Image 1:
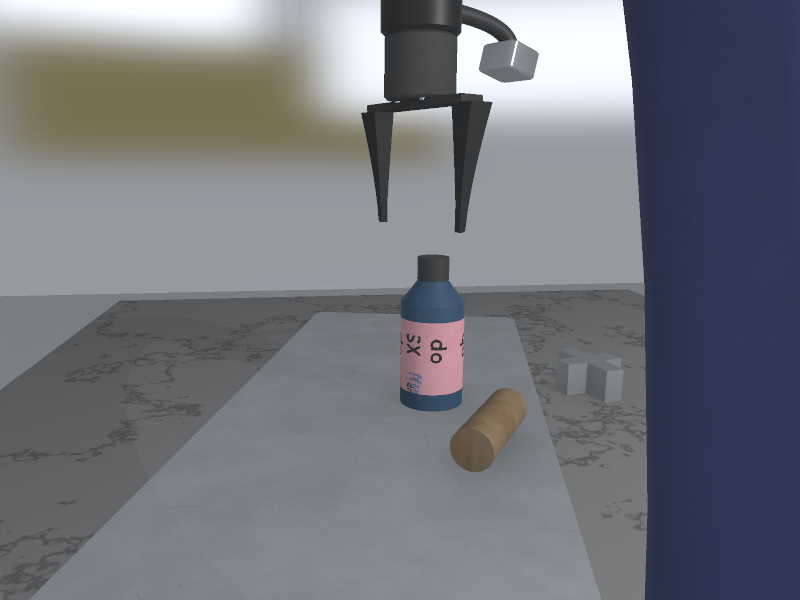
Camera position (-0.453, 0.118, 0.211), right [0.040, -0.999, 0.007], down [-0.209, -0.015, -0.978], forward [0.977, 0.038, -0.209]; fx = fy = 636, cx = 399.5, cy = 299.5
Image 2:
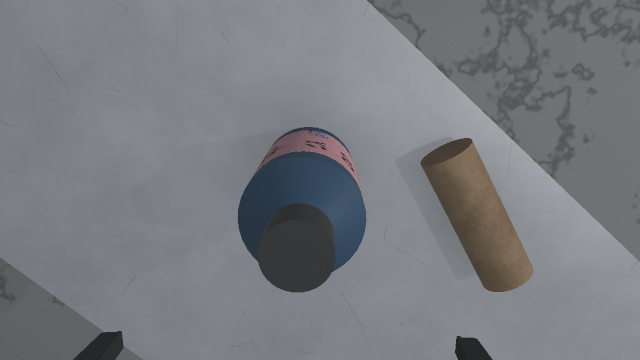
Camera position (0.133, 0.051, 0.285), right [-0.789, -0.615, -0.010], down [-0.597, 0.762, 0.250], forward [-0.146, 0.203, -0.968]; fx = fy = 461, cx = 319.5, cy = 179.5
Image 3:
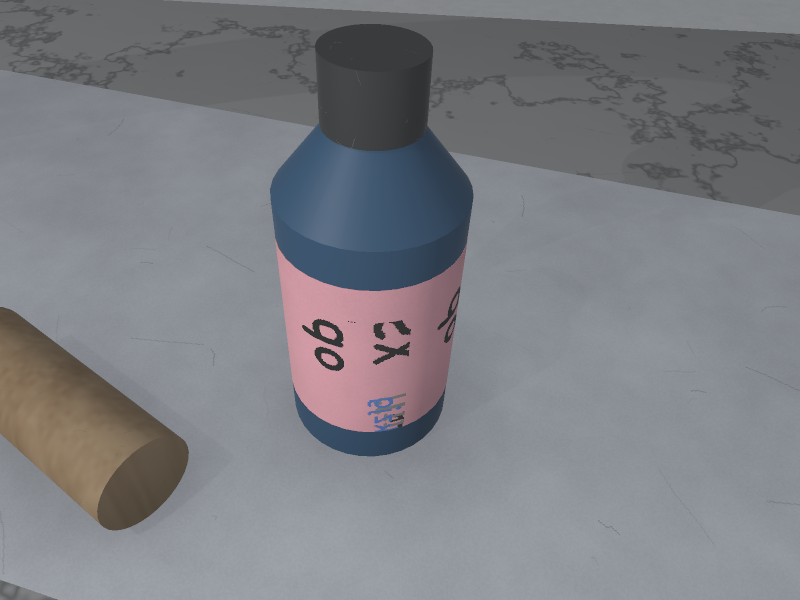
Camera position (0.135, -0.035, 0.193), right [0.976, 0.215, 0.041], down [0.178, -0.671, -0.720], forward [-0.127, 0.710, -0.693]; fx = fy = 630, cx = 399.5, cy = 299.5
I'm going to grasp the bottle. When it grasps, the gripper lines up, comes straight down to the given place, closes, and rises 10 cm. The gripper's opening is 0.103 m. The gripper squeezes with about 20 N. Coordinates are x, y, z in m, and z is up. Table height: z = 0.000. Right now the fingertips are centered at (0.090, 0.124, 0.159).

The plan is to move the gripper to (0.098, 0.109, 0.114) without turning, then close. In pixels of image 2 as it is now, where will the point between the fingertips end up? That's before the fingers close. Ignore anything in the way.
(304, 237)

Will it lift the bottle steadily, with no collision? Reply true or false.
true
